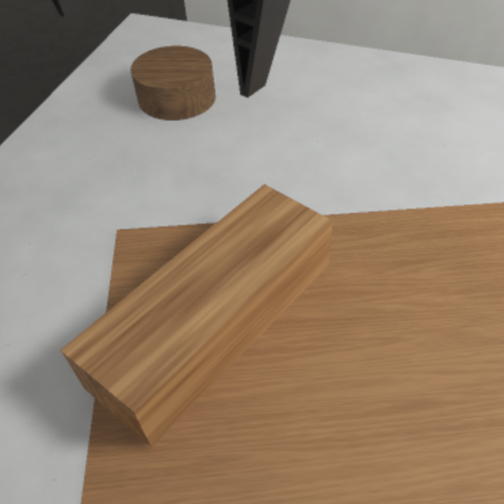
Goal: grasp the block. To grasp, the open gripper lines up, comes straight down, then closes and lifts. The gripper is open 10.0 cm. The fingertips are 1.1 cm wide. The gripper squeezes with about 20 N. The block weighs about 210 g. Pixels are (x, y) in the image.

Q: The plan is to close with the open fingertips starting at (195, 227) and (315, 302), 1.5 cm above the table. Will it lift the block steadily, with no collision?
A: Yes.
